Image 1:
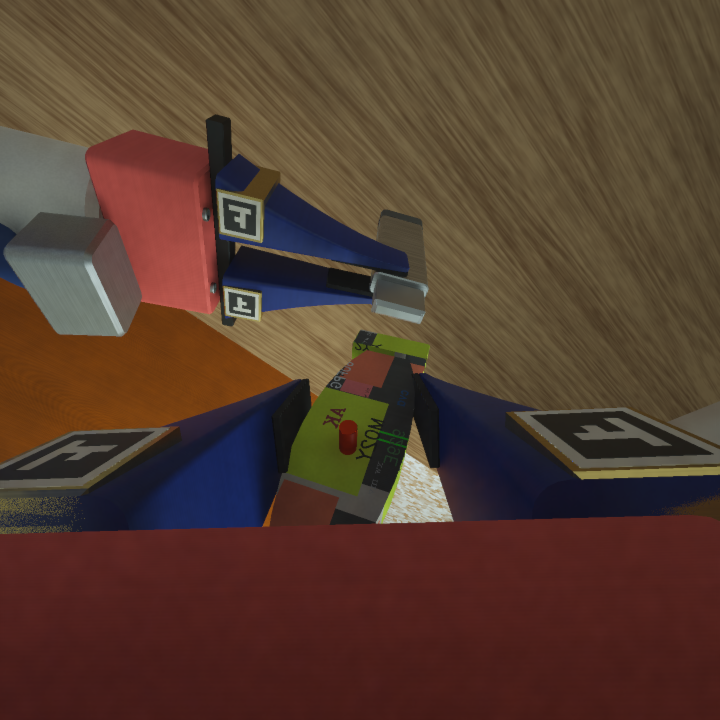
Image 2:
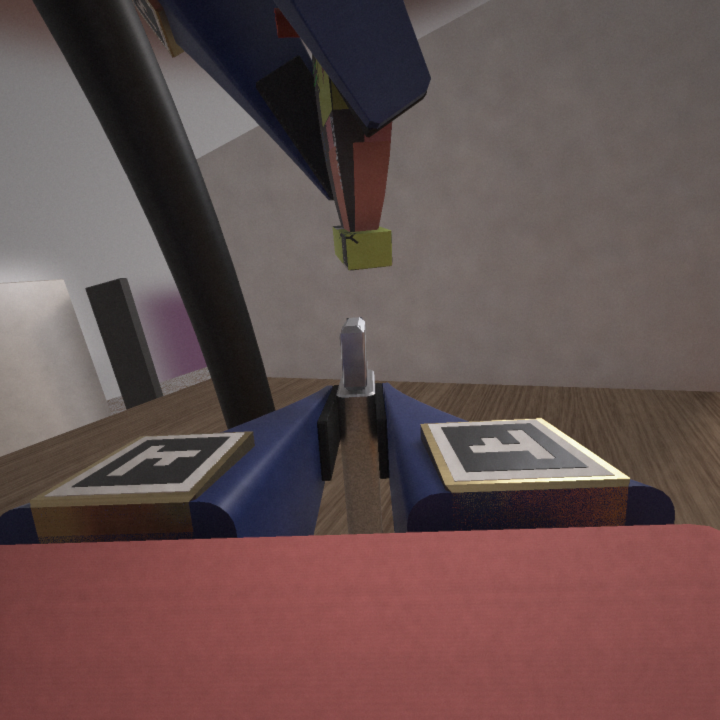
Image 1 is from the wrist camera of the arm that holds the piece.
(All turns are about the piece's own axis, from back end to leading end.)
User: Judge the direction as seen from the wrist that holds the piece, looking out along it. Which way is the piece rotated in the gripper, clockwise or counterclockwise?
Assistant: clockwise
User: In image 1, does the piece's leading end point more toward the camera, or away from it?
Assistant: away
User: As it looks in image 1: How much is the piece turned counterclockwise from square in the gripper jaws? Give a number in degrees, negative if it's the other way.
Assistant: -6
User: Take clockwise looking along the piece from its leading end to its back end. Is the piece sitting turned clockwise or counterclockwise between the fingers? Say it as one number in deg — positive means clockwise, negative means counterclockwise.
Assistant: -6
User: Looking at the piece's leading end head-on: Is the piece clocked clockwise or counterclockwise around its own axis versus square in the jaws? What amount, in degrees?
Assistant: counterclockwise, 6°
